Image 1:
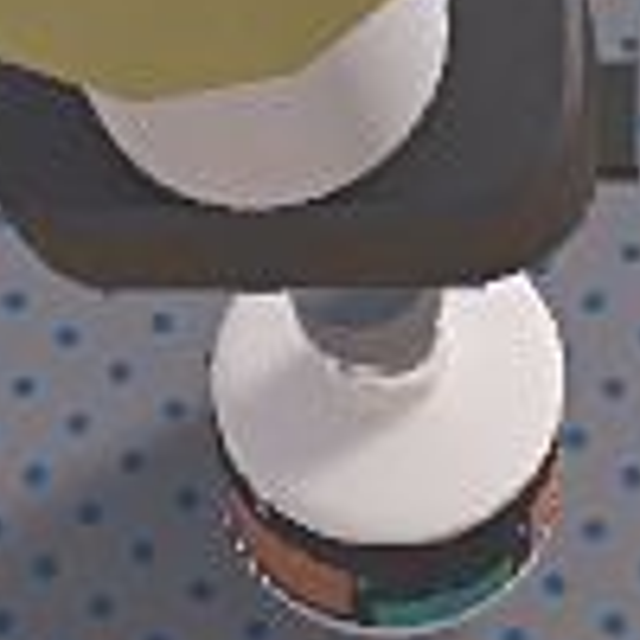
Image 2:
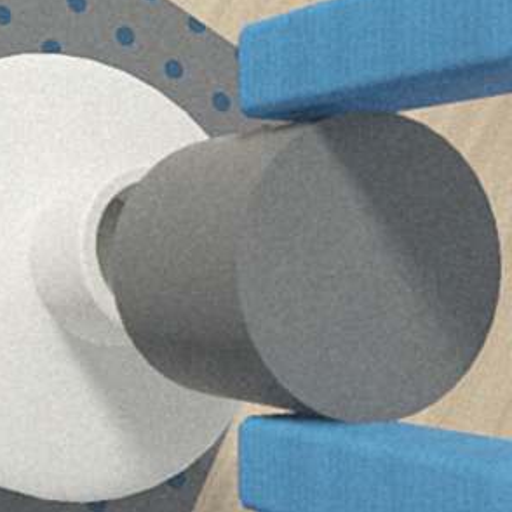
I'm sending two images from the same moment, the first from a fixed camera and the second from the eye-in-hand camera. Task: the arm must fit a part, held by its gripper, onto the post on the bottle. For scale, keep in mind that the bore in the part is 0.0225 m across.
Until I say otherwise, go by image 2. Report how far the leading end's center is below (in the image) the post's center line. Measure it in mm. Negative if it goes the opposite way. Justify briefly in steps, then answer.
Leading end at (223, 266), post at (163, 251)
Gap along the axis ≈ 9.4 mm
Pushed straight on, it lands at (150, 277)
Its miss has a component of 22.9 px down in the image
Scale that way ≈ 8.74 px/mm
Offset = 22.9 / 8.74 = 2.6 mm
So: 2.6
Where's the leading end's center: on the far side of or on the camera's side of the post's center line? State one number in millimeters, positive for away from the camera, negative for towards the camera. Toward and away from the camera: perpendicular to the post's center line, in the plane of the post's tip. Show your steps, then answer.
Image 2: leading end at (223, 266), post at (163, 251)
Image 1: leading end at (369, 295), post at (386, 331)
Let g be the gap along the axis, d the offset away from image 2's camera, and s the offset downward in image 2
s ≈ 2.6 mm
In image 2 it looks 4.6 mm out along the axis: 0.68 g + 0.73 d - 0.01 s = 4.6
In image 1 it looks 6.2 mm out along the axis: 0.45 g - 0.89 d - 0.07 s = 6.2
Solving: g = 9.4 mm, d = -2.4 mm
So: -2.4
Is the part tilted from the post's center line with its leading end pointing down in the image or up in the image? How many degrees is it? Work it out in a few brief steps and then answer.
Leading end at (223, 266)
10 mm back along its center line: (325, 266)
If it were straight, that would be at (323, 252)
The difference has a component of 14.6 px down in the image
At about 11.44 px/mm, that's 14.6 / 11.44 = 1.3 mm
Its tail end leans asin(1.3 / 10) = 7° that way, so its leading end points up in the image
So: 7° up
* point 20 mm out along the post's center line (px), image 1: (385, 278)
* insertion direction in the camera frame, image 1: [0.03, 0.58, 0.81]
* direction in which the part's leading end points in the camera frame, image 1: [0.16, 0.57, 0.80]
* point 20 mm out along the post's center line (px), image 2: (345, 218)
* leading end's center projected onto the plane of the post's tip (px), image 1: (370, 320)
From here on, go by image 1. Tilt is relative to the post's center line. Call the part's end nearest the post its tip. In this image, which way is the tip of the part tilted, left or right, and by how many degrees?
Right, 7 degrees
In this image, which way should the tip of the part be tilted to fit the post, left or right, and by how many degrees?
Left, 7 degrees
